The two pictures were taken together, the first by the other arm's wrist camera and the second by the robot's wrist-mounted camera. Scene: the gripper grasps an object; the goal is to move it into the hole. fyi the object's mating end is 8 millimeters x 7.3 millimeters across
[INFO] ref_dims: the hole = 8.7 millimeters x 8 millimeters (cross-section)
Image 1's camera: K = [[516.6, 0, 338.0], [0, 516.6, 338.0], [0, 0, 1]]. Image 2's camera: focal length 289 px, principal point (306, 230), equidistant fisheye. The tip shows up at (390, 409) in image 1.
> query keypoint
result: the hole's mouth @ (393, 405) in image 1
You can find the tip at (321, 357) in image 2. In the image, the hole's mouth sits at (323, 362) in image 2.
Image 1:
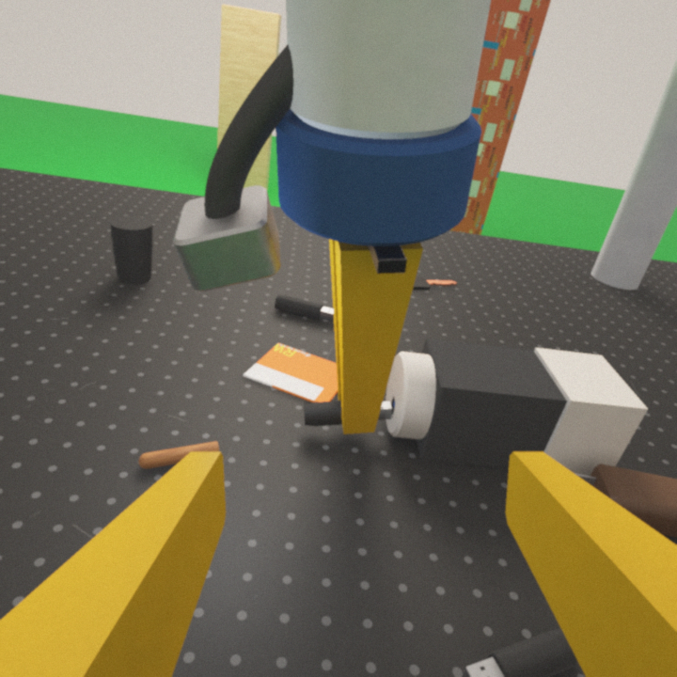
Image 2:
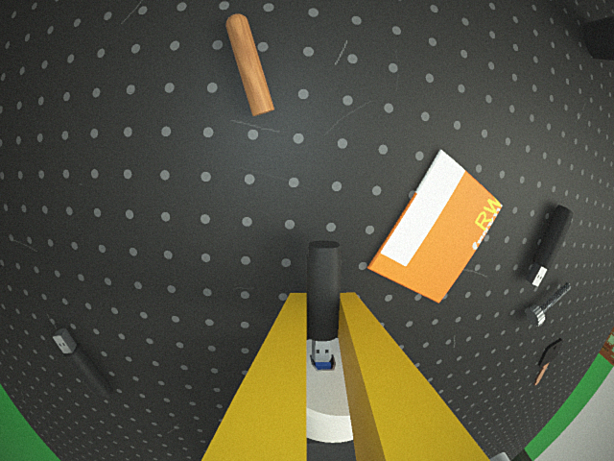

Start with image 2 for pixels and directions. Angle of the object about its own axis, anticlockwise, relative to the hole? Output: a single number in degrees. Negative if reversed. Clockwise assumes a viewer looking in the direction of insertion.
-7
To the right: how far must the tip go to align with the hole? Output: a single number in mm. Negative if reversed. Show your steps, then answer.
Tip at (321, 357), hole at (323, 362)
Gap along the axis ≈ 1.0 mm
Pushed straight in, it lands at (321, 358)
Its miss has a component of 2.9 px to the left
Scale that way ≈ 2.41 px/mm
Offset = 2.9 / 2.41 = 1.2 mm
So: 1.2
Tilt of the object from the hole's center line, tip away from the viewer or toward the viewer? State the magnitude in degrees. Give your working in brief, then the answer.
Tip at (321, 357)
30 mm back along its center line: (323, 292)
If it were straight, that would be at (332, 297)
The difference has a component of 4.2 px away from the viewer
At about 1.4 px/mm, that's 4.2 / 1.4 = 3.0 mm
Its rear end leans asin(3.0 / 30) = 6° that way, so its tip points toward the viewer
So: 6 degrees toward
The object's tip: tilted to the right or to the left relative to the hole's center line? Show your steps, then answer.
Tip at (321, 357)
30 mm back along its center line: (323, 292)
If it were straight, that would be at (332, 297)
The difference has a component of 10.4 px to the left
At about 2.72 px/mm, that's 10.4 / 2.72 = 3.8 mm
Its rear end leans asin(3.8 / 30) = 7° that way, so its tip points to the right
So: right
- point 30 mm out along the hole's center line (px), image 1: (340, 400)
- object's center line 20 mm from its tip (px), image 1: (355, 411)
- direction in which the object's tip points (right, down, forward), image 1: [0.99, -0.05, 0.11]
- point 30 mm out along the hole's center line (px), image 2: (335, 303)
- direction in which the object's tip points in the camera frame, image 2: [0.00, 0.98, 0.21]
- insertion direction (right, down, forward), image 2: [-0.11, 0.94, 0.32]
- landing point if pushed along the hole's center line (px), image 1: (392, 409)
